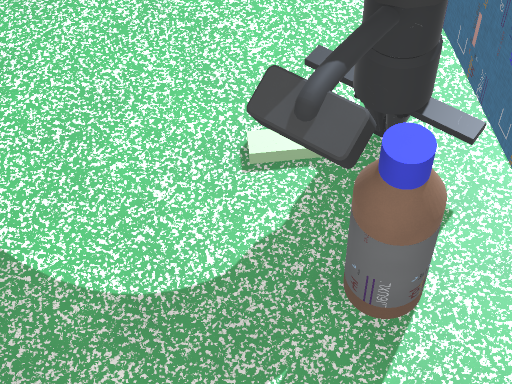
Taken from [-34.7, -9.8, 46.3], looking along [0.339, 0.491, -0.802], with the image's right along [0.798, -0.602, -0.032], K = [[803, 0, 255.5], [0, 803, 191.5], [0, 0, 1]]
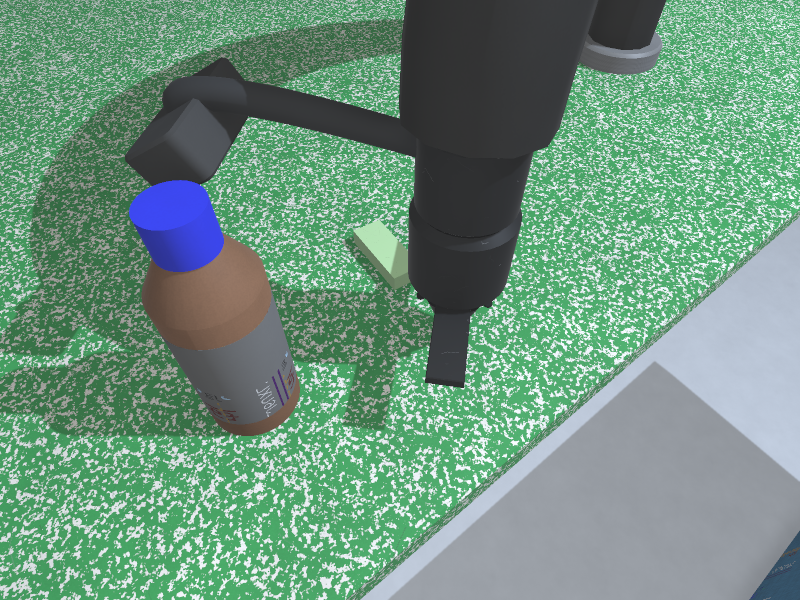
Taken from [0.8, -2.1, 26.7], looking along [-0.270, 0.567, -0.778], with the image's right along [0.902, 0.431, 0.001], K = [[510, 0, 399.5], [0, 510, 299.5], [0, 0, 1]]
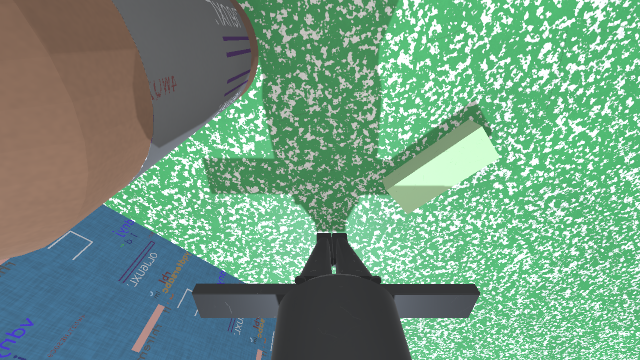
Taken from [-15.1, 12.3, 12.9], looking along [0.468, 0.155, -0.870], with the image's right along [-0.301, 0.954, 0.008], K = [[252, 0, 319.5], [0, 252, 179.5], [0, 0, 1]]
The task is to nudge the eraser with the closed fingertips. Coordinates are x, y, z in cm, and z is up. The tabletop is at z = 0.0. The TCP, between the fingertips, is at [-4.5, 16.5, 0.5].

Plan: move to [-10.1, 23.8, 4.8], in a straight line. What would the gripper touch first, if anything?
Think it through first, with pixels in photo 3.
Path of the gripper's tip: [331, 237] to [533, 248]
Height above the table: 0.5 cm to 4.8 cm
Nothing is in the way.
Answer: Nothing

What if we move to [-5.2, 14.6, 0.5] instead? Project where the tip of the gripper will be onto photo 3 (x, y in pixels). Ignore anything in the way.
[306, 222]

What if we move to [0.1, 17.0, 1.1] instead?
[318, 290]
